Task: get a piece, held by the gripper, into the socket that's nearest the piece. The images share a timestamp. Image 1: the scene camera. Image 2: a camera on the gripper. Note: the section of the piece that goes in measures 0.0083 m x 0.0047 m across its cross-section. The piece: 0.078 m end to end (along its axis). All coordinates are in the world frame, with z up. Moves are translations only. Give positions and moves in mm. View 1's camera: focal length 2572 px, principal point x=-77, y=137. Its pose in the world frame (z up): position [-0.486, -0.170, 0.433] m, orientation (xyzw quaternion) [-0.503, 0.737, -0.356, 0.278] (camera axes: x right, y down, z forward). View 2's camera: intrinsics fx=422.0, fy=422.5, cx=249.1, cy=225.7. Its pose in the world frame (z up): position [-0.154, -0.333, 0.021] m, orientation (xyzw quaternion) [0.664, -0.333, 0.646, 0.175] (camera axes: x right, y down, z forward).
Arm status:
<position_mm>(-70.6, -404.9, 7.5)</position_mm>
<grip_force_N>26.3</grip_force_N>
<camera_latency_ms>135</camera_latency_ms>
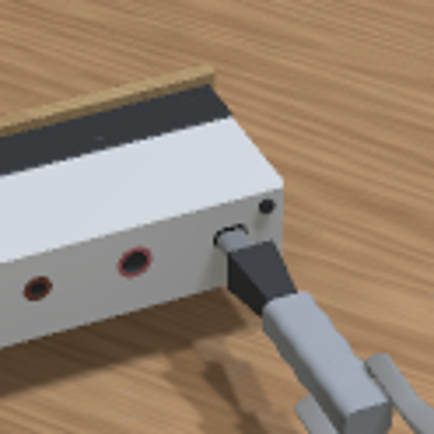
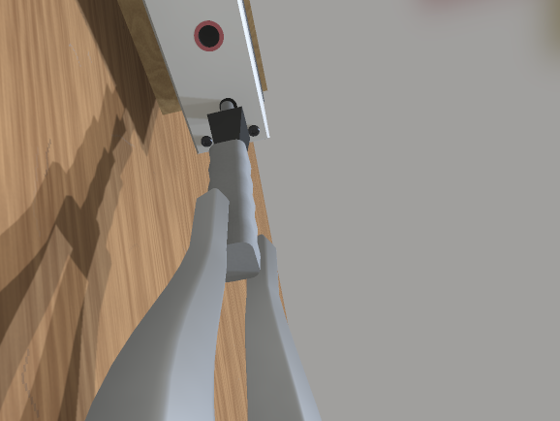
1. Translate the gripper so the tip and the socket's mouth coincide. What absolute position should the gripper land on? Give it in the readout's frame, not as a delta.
(-70.4, -405.0, 7.9)
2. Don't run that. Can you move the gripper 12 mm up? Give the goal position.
(-70.6, -404.9, 19.5)
